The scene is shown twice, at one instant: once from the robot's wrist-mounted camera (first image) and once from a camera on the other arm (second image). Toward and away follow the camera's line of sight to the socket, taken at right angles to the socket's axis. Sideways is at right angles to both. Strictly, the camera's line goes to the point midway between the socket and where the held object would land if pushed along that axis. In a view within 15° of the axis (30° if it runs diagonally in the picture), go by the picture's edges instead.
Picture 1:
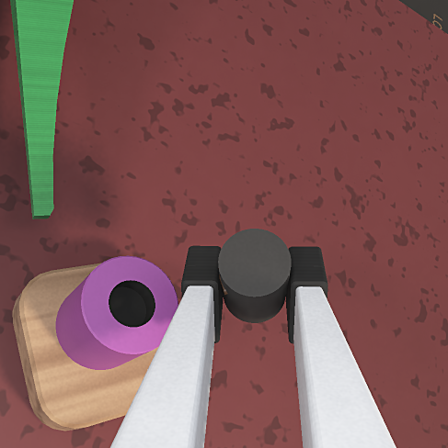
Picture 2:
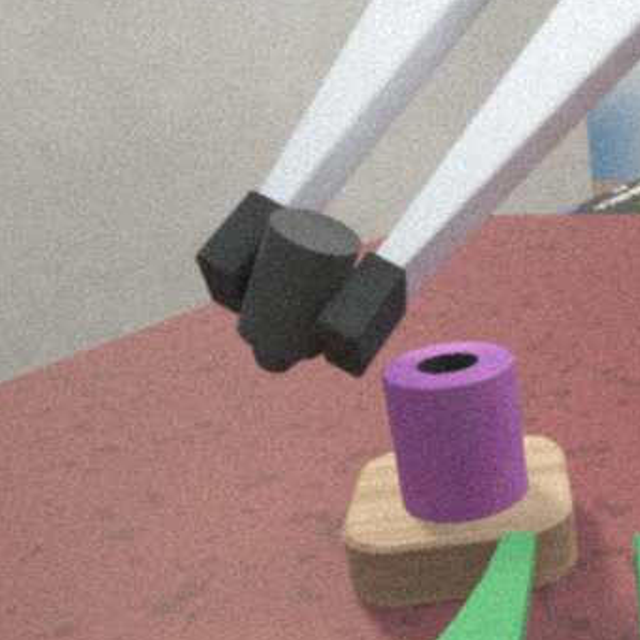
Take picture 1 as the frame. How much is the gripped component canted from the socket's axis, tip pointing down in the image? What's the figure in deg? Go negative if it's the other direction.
17

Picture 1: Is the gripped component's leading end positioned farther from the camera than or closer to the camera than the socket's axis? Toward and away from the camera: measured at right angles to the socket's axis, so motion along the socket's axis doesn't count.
farther

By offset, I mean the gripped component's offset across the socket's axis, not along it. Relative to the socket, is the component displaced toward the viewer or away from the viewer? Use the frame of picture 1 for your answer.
Away from the viewer

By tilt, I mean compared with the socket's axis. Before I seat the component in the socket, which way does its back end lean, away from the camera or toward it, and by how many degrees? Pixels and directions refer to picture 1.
Toward the camera, by 25 degrees.
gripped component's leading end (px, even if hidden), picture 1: (254, 299)
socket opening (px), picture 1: (132, 303)
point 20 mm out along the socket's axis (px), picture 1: (163, 281)
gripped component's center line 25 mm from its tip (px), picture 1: (254, 267)
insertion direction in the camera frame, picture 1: [-0.50, 0.30, 0.82]
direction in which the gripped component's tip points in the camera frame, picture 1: [0.00, 0.36, 0.93]
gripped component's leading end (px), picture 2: (272, 363)
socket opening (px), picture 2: (447, 362)
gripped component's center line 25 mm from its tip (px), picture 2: (310, 248)
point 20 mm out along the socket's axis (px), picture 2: (432, 256)
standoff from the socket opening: 2 mm
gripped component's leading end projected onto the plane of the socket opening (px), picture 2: (274, 373)
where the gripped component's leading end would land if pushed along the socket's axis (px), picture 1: (251, 301)

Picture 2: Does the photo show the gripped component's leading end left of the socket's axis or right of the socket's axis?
left
